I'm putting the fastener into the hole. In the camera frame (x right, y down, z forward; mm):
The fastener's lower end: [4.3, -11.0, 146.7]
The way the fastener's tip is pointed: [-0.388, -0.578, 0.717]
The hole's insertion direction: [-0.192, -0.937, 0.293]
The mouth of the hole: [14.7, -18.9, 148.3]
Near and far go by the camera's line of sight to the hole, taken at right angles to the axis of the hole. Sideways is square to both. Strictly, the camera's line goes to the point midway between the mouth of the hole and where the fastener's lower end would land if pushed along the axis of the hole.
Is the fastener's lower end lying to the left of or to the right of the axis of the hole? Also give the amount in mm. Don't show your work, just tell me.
11.7 mm left
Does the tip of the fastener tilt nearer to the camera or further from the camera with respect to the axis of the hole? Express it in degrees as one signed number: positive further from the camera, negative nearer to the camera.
30
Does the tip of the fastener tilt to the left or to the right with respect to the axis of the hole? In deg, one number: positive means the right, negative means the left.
-18
